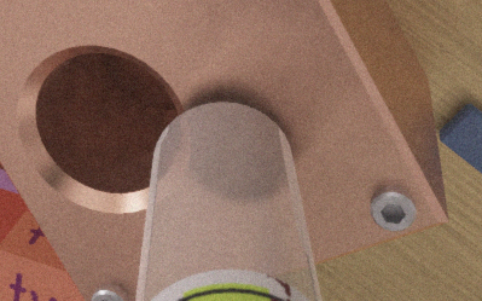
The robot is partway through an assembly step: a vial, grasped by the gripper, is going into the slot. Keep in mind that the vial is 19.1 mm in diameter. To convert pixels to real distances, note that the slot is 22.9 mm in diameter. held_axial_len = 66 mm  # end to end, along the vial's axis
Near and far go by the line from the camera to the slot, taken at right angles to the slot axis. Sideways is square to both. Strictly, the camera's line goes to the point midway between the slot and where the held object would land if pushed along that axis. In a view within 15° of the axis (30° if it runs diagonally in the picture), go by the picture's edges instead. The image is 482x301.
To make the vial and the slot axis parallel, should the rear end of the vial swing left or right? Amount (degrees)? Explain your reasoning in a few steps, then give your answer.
Leading end at [222, 161]
20 mm back along its center line: [226, 261]
If it were straight, that would be at [186, 255]
The difference has a component of 37.8 px right
At about 9.08 px/mm, that's 37.8 / 9.08 = 4.2 mm
Its rear end leans asin(4.2 / 20) = 12° that way, so its leading end points left
Answer: Left, 12°

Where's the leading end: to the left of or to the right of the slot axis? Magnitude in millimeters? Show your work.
Leading end at [222, 161], slot at [101, 131]
Gap along the axis ≈ 2.1 mm
Pushed straight in, it lands at [225, 153]
Its miss has a component of 118.9 px right
Scale that way ≈ 7.02 px/mm
Offset = 118.9 / 7.02 = 16.9 mm
Answer: Right, 16.9 mm

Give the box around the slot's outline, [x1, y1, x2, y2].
[29, 58, 176, 201]

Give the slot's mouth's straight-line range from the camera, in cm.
11.2 cm
